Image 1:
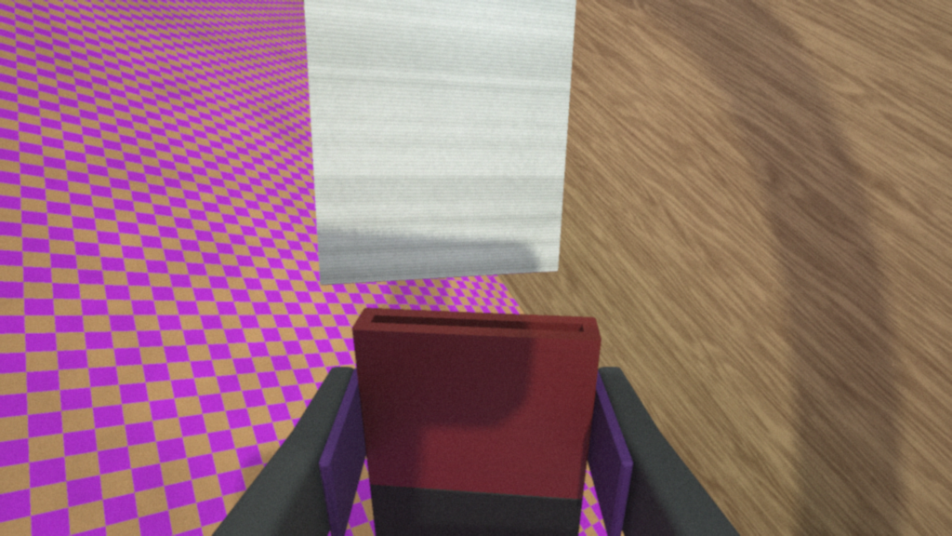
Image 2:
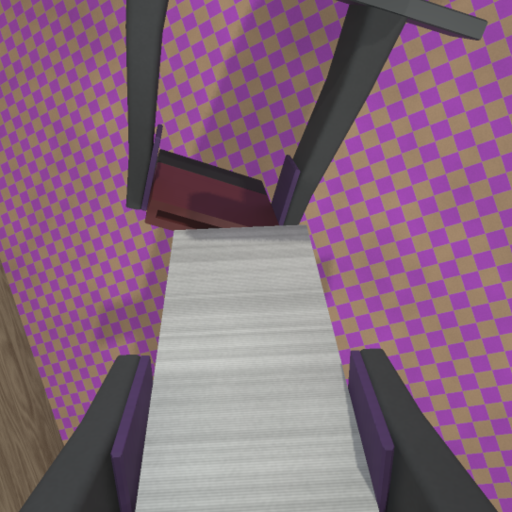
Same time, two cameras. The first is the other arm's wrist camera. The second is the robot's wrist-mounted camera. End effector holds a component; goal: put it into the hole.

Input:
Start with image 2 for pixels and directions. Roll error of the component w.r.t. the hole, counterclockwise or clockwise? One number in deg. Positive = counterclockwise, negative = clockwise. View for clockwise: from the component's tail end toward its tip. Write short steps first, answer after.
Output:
Across its tip, its midline runs from (174, 233) to (306, 227)
Matched to the hole, that would run from (176, 212) to (300, 248)
So it's rolled about 22° counterclockwise
Answer: 22
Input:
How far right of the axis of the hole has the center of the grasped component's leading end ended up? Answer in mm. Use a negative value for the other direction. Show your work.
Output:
Tip at (240, 230), hole at (216, 230)
Gap along the axis ≈ 12.6 mm
Pushed straight in, it lands at (236, 213)
Its miss has a component of 23.0 px right
Scale that way ≈ 3.18 px/mm
Offset = 23.0 / 3.18 = 7.2 mm
Answer: 7.2
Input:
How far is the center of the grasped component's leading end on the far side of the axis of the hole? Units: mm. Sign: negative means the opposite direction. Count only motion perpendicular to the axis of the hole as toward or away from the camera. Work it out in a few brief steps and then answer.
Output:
Image 2: tip at (240, 230), hole at (216, 230)
Image 1: tip at (445, 276), hole at (476, 323)
Let g be the gap along the axis, d the offset away from image 2's camera, and s the offset to the right in image 2
s ≈ 7.2 mm
In image 2 it looks 0.9 mm out along the axis: 0.43 g + 0.9 d - 0.05 s = 0.9
In image 1 it looks 7.5 mm out along the axis: 0.87 g + 0.46 d - 0.19 s = 7.5
Solving: g = 12.6 mm, d = -4.6 mm
Answer: -4.6
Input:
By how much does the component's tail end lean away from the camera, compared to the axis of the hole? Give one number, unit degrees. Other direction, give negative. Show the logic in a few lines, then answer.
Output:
Tip at (240, 230)
50 mm back along its center line: (248, 362)
If it were straight, that would be at (264, 335)
The difference has a component of 26.1 px away from the camera
At about 3.85 px/mm, that's 26.1 / 3.85 = 6.8 mm
Its tail end leans asin(6.8 / 50) = 8° that way, so its tip points toward the camera
Answer: 8
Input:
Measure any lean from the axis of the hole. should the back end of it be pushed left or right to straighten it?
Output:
right
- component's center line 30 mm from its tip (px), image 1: (447, 75)
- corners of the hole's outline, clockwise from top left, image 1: (374, 315), (582, 323), (583, 331), (370, 322)
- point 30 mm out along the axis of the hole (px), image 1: (476, 157)
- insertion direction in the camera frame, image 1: [0.00, 0.92, 0.40]
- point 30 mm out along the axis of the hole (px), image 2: (222, 278)
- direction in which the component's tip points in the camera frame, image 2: [-0.05, -0.57, 0.82]
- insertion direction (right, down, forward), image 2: [-0.11, -0.44, 0.89]
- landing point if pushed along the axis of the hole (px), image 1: (447, 343)
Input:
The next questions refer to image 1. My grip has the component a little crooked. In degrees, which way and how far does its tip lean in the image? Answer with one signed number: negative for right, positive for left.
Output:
2°
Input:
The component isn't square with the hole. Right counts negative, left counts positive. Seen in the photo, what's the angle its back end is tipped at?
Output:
-2°
